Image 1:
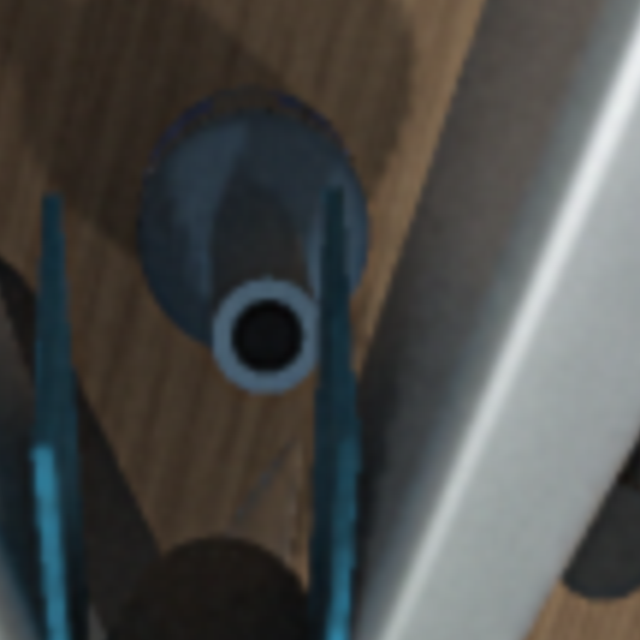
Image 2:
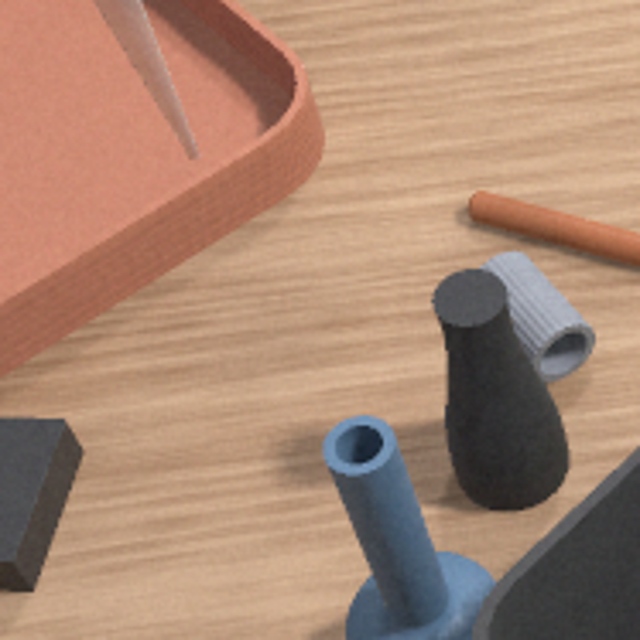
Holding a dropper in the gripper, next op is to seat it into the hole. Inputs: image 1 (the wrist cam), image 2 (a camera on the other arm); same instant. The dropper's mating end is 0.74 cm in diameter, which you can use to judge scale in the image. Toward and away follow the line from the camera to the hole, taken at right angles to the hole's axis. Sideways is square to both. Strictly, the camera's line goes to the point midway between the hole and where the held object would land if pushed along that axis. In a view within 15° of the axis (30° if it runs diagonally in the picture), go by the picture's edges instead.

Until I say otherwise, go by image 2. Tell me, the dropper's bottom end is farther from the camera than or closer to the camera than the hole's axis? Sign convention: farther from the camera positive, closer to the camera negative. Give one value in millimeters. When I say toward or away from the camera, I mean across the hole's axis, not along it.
-0.2
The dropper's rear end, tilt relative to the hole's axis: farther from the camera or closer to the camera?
closer
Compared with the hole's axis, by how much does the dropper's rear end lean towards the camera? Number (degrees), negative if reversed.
7.0
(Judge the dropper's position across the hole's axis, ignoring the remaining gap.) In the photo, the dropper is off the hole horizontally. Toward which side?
The left side
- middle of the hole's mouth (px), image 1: [267, 336]
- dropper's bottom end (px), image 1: [293, 449]
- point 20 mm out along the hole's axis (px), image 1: [272, 377]
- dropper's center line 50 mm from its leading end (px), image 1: [228, 613]
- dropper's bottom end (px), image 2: [194, 155]
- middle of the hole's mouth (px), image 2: [359, 444]
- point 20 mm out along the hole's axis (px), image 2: [333, 376]
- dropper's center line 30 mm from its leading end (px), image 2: [124, 13]
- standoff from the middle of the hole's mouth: 76.2 mm
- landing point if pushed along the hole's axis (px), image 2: [320, 459]
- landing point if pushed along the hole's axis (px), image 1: [266, 273]
